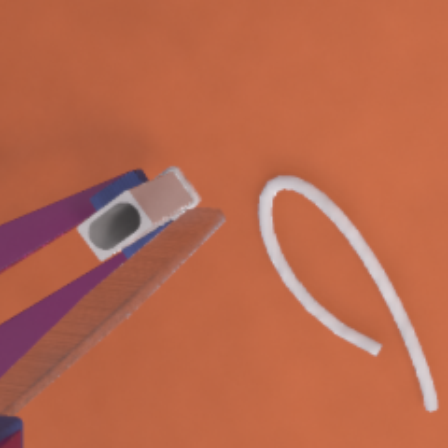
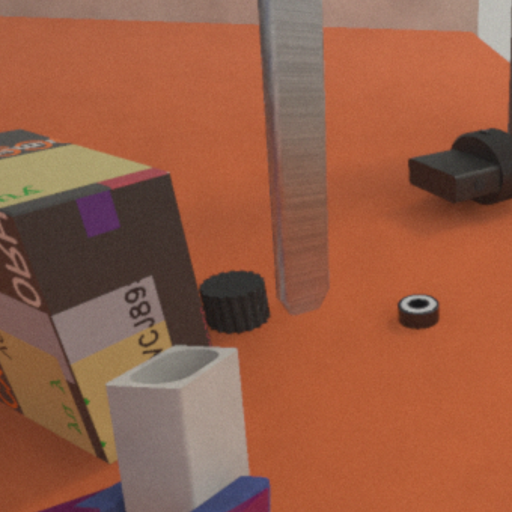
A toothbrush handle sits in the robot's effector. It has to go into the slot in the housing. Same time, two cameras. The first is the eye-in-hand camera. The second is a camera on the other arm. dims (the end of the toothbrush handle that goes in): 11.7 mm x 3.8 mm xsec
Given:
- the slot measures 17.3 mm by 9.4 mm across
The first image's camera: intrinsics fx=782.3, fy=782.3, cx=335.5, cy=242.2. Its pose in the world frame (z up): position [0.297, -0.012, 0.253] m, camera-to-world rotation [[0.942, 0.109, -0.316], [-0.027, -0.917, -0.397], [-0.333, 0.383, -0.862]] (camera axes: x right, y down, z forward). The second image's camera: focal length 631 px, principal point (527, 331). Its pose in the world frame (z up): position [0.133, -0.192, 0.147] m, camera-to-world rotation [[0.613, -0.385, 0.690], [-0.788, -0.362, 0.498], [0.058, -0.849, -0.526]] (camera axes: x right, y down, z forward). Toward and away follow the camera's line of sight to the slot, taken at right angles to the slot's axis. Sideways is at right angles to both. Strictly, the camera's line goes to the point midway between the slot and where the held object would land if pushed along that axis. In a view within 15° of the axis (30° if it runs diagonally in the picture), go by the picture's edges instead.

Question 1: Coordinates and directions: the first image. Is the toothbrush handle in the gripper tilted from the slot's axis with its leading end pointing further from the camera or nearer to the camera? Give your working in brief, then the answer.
If it were straight, the toothbrush handle would be seen about 21° from end-on
It's seen about 30° from end-on
Its back end leans 30 - 21 = 9° further from the camera, so its leading end points nearer to the camera
Answer: nearer

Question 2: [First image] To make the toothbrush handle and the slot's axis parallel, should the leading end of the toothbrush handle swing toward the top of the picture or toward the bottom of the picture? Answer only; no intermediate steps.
down

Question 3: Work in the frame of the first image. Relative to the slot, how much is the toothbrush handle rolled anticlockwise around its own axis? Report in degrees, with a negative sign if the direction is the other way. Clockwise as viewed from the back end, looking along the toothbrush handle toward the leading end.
-37

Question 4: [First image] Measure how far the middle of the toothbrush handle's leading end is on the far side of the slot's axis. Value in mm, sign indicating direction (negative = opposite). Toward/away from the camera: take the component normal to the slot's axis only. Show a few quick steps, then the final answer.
The first image: leading end at (210, 211), slot at (114, 226)
The second image: leading end at (304, 310), slot at (177, 365)
Let g be the gap along the axis, d the offset away from the first image's camera, and s the offset downward in the first image
s ≈ 9.6 mm
In the first image it looks -24.0 mm out along the axis: 0.45 g + 0.89 d - 0.04 s = -24.0
In the second image it looks 8.2 mm out along the axis: 0.95 g - 0.26 d - 0.19 s = 8.2
Solving: g = 2.9 mm, d = -28.0 mm
Answer: -28.0
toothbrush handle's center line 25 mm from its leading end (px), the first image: (172, 245)
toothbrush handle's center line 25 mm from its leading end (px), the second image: (299, 191)
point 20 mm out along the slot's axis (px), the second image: (162, 247)
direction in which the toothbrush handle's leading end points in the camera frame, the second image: [-0.11, 0.90, 0.43]
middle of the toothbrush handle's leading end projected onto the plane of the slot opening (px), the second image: (305, 324)
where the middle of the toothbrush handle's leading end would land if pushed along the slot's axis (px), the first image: (213, 209)
